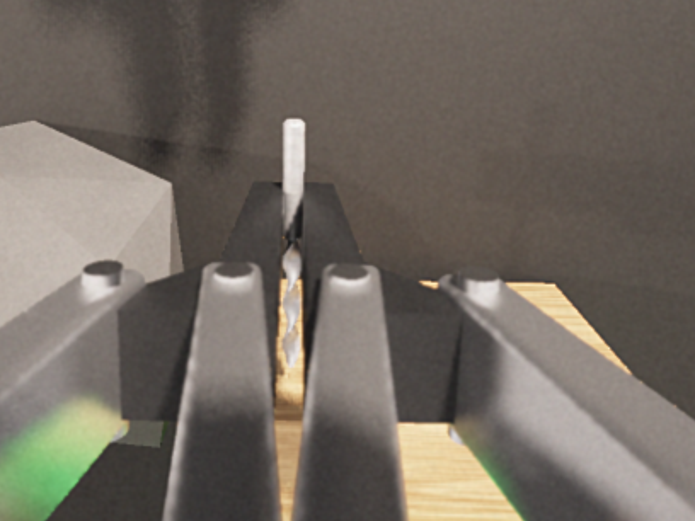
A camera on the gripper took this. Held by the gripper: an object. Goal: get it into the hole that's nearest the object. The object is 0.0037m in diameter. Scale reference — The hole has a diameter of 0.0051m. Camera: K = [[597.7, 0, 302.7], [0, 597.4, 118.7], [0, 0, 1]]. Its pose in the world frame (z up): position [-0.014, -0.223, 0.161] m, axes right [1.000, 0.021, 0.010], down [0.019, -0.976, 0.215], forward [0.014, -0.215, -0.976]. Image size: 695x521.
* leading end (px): [290, 361]
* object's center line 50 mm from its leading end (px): [294, 127]
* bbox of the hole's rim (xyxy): [287, 368, 311, 383]
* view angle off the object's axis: 51°
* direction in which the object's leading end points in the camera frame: [-0.02, 0.96, 0.28]
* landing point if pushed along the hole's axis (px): [290, 386]
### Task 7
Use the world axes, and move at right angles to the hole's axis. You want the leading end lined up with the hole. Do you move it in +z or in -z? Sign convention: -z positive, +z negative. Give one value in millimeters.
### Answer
3
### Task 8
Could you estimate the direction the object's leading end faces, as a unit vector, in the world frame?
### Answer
[0.00, -1.00, -0.07]
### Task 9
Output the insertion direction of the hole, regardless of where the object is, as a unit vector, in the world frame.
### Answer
[0.00, -1.00, 0.00]
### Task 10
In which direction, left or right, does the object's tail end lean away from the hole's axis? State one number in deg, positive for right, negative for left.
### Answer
0
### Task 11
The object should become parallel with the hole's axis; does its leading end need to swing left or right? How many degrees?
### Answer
0°
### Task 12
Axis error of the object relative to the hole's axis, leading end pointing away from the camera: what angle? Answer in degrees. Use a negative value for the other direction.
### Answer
4
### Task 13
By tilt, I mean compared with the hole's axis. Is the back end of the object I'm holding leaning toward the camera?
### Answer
Yes.
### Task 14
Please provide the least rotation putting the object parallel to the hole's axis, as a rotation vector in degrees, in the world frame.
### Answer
[-4, 0, 0]
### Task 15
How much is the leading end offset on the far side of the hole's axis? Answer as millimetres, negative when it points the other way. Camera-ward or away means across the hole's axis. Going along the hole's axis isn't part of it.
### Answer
-3
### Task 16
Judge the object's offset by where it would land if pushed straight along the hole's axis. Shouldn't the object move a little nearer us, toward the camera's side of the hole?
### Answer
No
